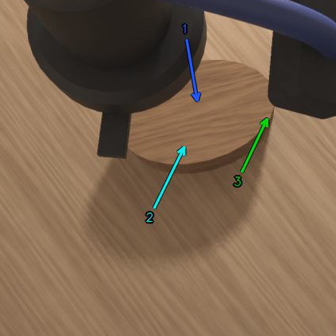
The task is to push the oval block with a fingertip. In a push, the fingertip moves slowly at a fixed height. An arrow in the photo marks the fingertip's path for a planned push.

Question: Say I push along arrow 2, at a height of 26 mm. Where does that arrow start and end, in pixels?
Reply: From (154, 207) to (184, 147)

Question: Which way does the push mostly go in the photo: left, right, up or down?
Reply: up

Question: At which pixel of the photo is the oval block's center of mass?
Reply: (198, 118)

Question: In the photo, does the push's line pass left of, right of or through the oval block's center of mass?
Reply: Through it

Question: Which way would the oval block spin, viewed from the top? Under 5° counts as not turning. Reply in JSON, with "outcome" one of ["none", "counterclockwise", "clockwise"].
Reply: {"outcome": "none"}
